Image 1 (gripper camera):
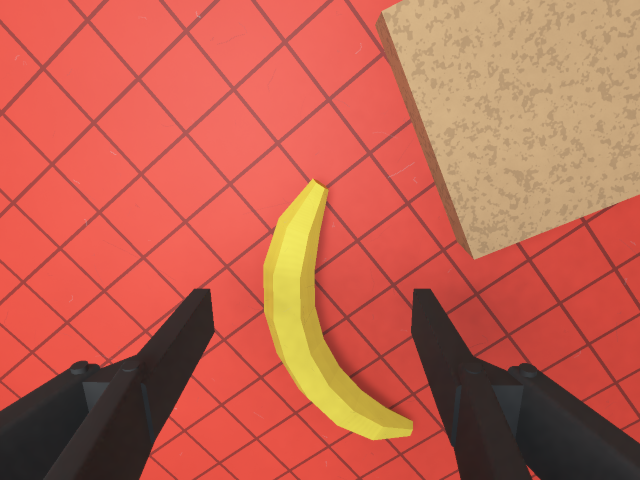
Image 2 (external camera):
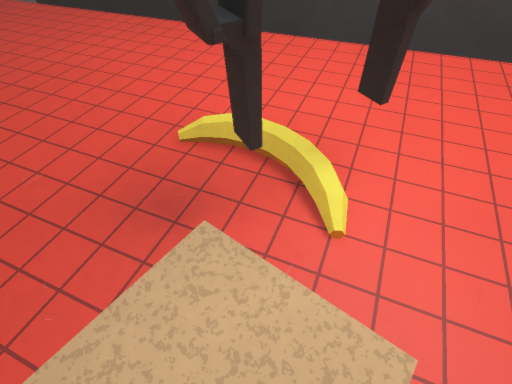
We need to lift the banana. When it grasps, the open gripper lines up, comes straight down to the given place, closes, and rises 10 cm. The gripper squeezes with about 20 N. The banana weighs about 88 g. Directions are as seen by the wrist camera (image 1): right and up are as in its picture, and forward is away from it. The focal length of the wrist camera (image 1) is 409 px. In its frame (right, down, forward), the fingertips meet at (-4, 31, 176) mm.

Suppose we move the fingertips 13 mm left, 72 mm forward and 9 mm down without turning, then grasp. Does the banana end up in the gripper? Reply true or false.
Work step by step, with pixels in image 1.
Open fingertips: (221, 306) and (362, 306)
Their height above the table: 9 mm
Way in: clear.
The fingers overlap it by 18 mm from their tips.
Width at the pads: 31 mm
Once gripped, the pads press on it head-on.
Weight: about 88 g
Center of mass: (316, 340), 26 mm horizontally from the middle of where it's gripped
The pads can hold that.
Answer: true
